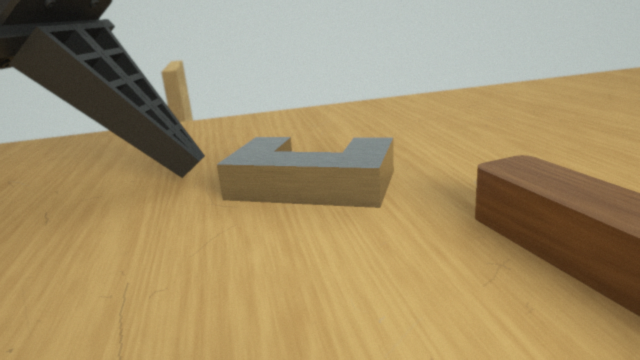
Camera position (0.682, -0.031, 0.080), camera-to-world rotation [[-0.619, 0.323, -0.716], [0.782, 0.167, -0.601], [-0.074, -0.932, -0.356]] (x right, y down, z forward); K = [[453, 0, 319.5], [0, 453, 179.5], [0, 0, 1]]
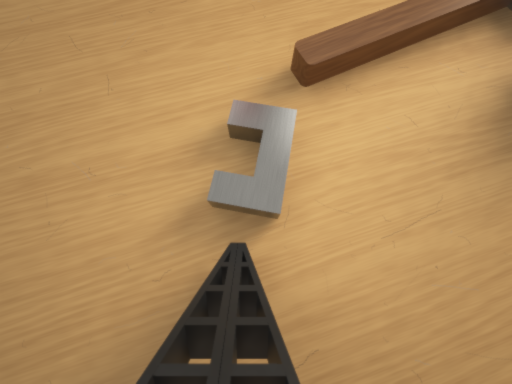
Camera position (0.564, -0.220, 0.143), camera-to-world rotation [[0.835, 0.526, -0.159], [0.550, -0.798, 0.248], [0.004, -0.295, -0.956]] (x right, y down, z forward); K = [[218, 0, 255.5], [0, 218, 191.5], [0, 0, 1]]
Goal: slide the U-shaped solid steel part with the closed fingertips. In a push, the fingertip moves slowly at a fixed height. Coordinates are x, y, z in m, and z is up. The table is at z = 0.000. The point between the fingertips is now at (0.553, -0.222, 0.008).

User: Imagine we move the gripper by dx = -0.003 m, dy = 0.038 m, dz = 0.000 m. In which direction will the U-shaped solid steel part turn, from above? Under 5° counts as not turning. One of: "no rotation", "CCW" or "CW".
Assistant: CCW

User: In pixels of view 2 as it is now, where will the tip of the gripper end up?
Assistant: (269, 197)

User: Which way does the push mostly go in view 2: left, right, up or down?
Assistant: up

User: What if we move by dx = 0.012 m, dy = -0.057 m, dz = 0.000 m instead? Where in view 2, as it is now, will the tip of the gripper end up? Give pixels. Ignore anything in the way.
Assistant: (195, 360)

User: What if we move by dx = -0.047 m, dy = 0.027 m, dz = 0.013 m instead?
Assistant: (198, 169)

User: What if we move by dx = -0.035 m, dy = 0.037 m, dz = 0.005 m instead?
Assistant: (226, 170)

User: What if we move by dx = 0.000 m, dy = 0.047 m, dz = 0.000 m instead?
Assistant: (279, 189)
